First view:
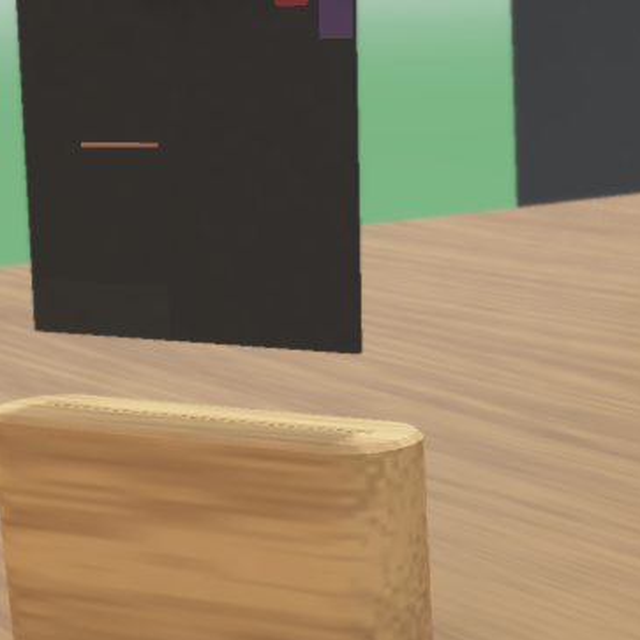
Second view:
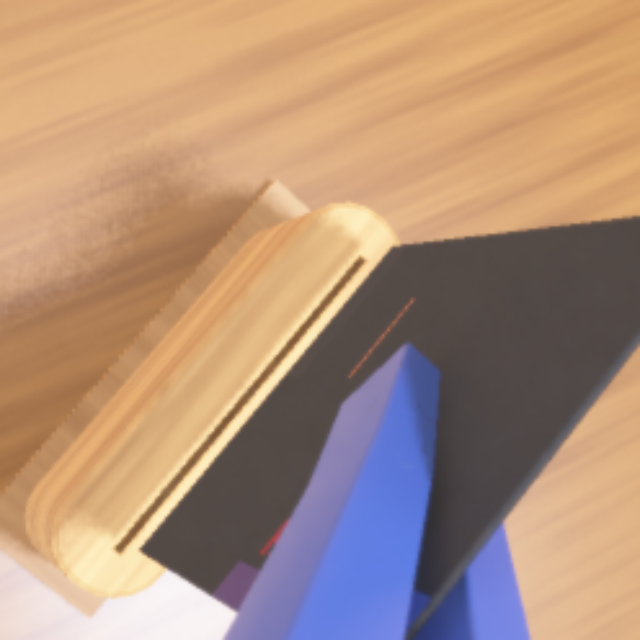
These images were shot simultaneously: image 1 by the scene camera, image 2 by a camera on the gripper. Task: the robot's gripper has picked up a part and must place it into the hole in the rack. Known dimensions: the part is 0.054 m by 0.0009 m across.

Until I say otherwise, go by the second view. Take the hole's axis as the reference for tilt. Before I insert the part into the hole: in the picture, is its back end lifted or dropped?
Dropped
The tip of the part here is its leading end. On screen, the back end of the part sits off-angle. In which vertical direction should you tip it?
Up
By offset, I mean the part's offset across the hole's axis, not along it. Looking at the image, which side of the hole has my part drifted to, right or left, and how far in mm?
Right, 1 mm
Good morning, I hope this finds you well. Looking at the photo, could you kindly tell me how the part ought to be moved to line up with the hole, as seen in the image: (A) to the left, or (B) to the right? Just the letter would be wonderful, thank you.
A
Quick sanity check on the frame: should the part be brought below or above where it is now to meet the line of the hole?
Below
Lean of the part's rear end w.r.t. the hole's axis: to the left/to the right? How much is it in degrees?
Right, 2°
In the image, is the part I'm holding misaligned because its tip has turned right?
No
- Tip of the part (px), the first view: (190, 342)
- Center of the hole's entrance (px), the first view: (201, 416)
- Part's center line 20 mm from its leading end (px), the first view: (184, 186)
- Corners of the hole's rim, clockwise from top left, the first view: (50, 403), (56, 402), (367, 430), (362, 432)
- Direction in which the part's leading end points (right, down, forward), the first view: [0.01, 0.96, 0.27]
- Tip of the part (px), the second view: (270, 395)
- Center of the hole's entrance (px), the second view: (244, 400)
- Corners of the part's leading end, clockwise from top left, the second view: (385, 253), (390, 257), (149, 545), (144, 541)
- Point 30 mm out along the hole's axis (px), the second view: (300, 401)
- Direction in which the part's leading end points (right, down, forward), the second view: [-0.41, -0.04, 0.91]
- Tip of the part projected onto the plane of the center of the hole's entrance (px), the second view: (253, 395)
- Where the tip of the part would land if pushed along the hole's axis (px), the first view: (196, 414)
